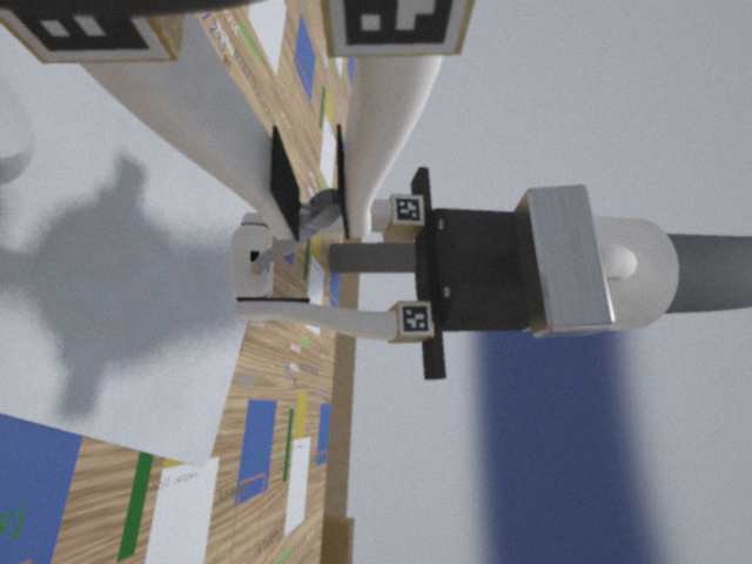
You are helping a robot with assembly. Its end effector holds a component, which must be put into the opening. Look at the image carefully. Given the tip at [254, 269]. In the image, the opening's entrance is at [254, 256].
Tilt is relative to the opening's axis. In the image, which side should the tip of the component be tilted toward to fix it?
Right

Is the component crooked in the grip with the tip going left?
yes

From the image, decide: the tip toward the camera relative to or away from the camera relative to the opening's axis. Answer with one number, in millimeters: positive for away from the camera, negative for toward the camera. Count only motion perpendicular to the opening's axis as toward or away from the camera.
-6.4

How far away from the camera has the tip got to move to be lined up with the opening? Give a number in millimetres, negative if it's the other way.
6.4

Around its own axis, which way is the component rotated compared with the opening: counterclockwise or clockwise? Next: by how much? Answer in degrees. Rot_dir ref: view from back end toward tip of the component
0 degrees
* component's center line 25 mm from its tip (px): [274, 251]
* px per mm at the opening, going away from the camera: 2.1
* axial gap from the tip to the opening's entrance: 0.8 mm
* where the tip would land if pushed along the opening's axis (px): [254, 270]
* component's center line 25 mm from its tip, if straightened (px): [249, 250]
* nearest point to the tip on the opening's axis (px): [254, 255]
